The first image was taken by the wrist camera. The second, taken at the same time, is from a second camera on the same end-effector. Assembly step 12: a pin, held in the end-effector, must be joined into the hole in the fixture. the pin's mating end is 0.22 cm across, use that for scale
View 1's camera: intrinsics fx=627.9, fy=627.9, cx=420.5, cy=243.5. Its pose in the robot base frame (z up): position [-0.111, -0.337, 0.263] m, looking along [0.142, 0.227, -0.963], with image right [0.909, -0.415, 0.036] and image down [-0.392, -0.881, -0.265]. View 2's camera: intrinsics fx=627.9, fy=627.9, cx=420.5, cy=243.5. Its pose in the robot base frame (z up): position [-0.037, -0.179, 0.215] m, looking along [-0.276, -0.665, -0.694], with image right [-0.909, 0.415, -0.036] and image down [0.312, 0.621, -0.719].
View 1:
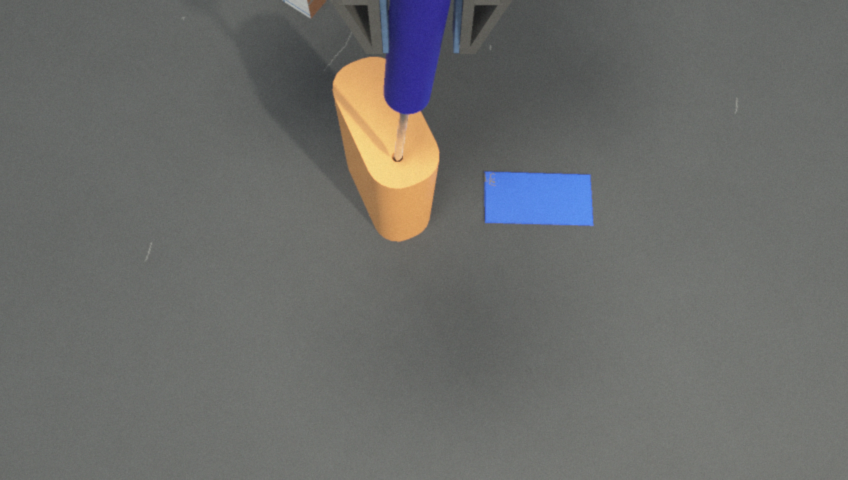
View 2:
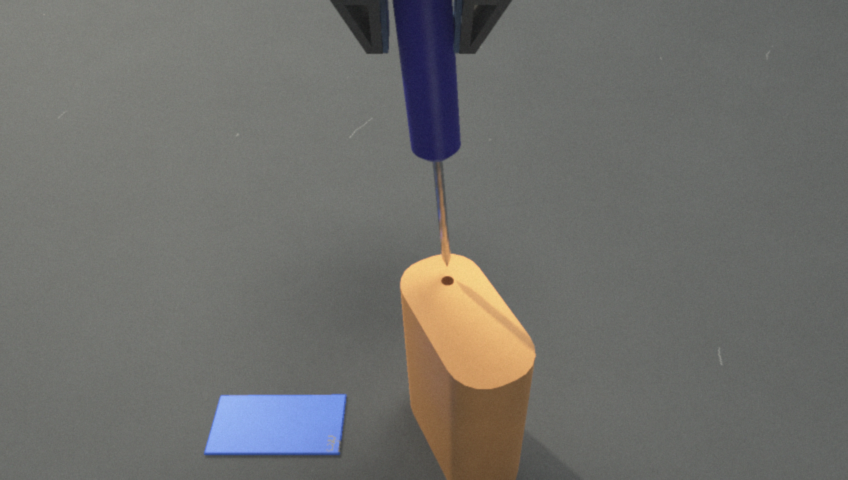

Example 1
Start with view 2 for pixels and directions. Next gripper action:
Swing the pin's back end 3° right, pivoting on its bottom. Shift the pin 2 mm toward the camera. Then push it straight in.
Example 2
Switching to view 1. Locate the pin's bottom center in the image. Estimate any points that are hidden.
(397, 160)
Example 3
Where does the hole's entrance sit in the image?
(397, 156)
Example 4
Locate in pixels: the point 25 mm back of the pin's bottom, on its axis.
(403, 117)
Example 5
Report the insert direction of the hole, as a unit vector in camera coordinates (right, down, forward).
[-0.04, 0.27, 0.96]
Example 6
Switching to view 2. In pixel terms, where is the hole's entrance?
(447, 280)
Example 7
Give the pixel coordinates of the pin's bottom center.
(447, 266)
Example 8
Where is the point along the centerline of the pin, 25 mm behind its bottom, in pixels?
(439, 187)
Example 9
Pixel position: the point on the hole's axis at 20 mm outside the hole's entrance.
(447, 220)
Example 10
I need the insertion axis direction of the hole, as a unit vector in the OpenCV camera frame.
[0.04, 0.72, 0.69]
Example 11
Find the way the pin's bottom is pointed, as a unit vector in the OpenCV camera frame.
[0.09, 0.71, 0.70]
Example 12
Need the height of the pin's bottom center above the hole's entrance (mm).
3 mm
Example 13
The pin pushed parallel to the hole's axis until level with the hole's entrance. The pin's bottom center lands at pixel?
(447, 274)
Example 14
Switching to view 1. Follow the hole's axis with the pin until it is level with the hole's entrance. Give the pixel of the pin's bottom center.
(397, 164)
